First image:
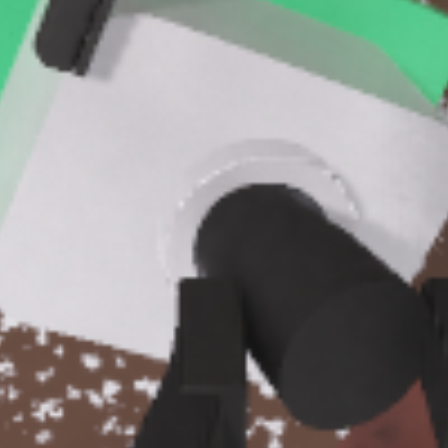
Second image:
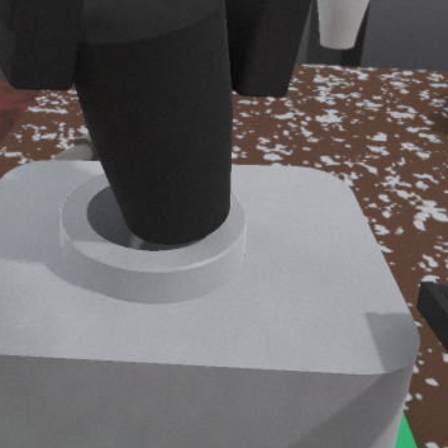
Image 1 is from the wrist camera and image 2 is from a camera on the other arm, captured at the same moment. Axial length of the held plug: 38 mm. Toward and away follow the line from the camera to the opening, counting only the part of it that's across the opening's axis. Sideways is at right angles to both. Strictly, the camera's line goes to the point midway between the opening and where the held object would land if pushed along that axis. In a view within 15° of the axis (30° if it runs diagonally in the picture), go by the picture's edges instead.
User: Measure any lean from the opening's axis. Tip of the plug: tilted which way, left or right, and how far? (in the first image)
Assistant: 10° to the left
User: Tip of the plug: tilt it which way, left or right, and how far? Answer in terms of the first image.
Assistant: 10° to the right
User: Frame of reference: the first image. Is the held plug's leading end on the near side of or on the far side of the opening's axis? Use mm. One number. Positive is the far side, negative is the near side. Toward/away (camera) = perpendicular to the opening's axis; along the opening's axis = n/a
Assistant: -5
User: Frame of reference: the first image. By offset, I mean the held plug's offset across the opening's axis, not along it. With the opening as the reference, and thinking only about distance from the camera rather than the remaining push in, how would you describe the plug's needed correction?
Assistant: Further from the camera
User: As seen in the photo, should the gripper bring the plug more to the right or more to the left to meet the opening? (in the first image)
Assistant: It should bring it more to the right.
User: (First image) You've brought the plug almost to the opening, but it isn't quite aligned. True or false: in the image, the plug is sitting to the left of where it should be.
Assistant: True
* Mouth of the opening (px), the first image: [262, 246]
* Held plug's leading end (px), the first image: [247, 234]
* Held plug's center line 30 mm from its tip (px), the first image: [332, 328]
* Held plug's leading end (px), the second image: [176, 209]
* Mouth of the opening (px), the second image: [152, 210]
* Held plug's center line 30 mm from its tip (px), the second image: [148, 56]
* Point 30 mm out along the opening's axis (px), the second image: [153, 54]
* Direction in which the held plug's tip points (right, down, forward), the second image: [0.20, 0.85, 0.48]
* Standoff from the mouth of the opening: 2 mm
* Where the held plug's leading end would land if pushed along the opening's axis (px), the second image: [176, 218]
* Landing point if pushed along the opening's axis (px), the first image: [245, 229]
